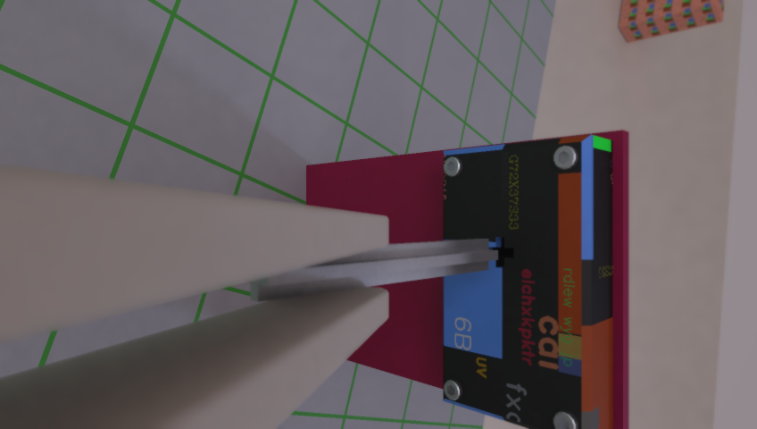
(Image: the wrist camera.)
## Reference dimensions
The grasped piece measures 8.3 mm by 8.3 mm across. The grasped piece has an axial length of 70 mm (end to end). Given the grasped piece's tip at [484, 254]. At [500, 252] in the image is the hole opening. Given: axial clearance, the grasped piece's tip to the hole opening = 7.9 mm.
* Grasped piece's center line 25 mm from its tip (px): [424, 259]
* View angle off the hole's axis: 31°
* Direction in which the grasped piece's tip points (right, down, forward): [0.71, 0.00, 0.71]
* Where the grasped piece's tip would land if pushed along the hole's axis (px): [500, 252]
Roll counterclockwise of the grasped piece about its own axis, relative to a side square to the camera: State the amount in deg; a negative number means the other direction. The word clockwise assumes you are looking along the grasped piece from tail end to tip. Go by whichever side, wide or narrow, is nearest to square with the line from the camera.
-8
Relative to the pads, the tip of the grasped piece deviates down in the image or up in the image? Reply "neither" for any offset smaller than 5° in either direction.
neither
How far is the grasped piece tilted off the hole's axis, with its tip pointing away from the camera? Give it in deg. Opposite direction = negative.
-1
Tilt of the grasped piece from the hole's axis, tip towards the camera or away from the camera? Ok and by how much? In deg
1° towards
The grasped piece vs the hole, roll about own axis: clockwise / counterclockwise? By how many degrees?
0°
